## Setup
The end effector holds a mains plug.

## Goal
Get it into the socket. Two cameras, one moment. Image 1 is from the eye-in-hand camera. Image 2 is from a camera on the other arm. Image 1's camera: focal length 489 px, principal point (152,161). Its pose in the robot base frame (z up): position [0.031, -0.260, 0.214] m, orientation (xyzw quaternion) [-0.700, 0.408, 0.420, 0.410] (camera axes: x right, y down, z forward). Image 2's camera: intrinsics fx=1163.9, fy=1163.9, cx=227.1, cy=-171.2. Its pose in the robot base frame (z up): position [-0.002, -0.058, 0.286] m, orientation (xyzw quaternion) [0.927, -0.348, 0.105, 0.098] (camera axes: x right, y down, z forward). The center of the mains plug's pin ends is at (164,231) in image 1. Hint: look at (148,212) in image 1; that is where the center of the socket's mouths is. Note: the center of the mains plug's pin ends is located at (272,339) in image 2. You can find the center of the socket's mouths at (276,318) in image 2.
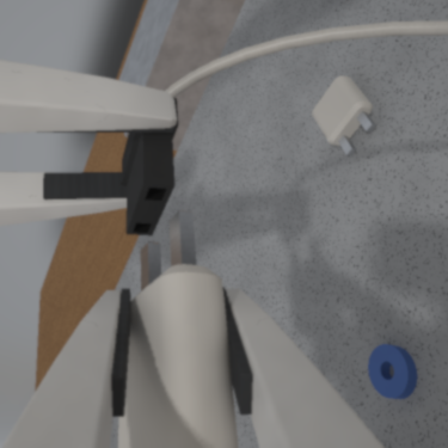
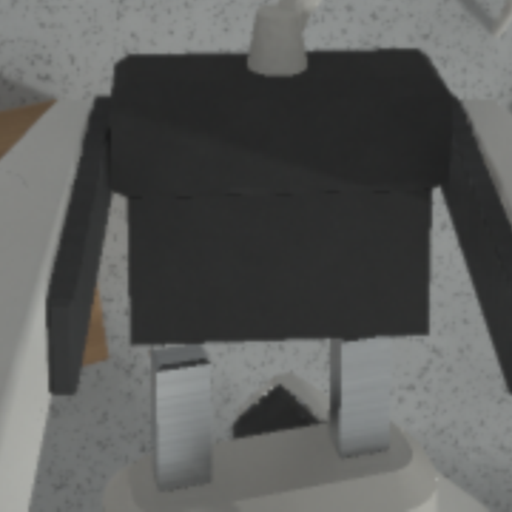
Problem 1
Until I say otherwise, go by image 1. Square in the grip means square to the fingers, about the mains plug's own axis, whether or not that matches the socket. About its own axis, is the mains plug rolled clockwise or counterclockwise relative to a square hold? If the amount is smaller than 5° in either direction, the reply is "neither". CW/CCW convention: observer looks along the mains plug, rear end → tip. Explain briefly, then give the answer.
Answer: Across its tip, its midline runs from (158,230) to (171,232)
Square in the fingers, that would run from (157,231) to (171,230)
So it's rolled about 22° clockwise
Final answer: clockwise
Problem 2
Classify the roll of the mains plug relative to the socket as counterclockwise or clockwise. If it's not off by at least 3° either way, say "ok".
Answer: clockwise
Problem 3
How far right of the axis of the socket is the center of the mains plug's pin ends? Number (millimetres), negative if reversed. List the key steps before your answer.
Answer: Tip at (164,231), socket at (148,212)
Gap along the axis ≈ 5.5 mm
Pushed straight in, it lands at (164,213)
Its miss has a component of 15.6 px right
Scale that way ≈ 3.47 px/mm
Offset = 15.6 / 3.47 = 4.5 mm
Final answer: 4.5
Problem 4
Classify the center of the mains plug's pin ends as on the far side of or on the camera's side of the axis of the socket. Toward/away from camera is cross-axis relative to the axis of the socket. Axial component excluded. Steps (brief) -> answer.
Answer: Image 1: tip at (164,231), socket at (148,212)
Image 2: tip at (272,339), socket at (276,318)
Let g be the gap along the axis, d the offset away from image 1's camera, and s the offset to the right in image 1
s ≈ 4.5 mm
In image 1 it looks 5.4 mm out along the axis: 0.9 g + 0.44 d - 0.01 s = 5.4
In image 2 it looks -0.5 mm across the axis (right is positive): -0.99 d + 0.11 s = -0.5
Solving: g = 5.6 mm, d = 1.0 mm
Final answer: far side
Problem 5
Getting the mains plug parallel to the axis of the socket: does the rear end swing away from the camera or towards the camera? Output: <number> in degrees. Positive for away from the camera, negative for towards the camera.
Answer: 0
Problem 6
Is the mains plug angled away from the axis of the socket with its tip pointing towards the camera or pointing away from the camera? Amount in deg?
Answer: 0°
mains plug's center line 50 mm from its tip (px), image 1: (172,433)
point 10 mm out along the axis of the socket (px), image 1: (148,244)
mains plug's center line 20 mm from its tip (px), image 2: (271,492)
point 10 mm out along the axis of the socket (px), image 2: (276,399)
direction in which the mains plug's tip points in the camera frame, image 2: [0.00, -0.99, -0.16]
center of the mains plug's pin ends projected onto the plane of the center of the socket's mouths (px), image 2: (272,295)
